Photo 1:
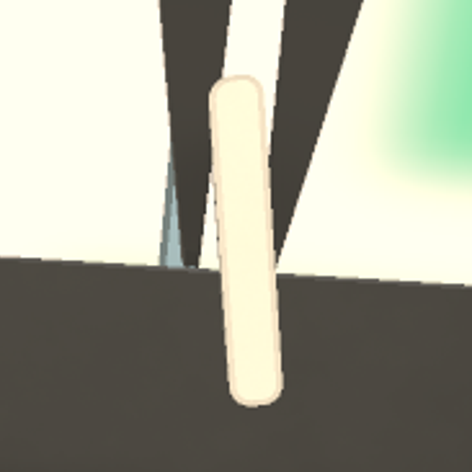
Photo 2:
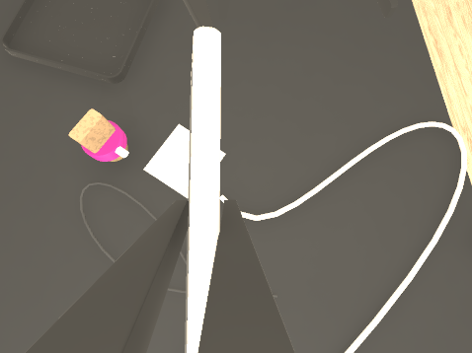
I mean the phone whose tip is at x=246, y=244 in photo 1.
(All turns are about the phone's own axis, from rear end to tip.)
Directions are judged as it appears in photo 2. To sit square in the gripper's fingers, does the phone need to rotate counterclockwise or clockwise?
Counterclockwise

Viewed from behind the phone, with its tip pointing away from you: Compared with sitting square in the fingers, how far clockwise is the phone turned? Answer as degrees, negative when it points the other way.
+11

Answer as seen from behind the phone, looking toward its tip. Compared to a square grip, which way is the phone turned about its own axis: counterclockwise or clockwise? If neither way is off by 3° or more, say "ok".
Clockwise

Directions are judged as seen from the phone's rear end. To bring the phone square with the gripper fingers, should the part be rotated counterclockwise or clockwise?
Counterclockwise

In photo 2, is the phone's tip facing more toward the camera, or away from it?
Away
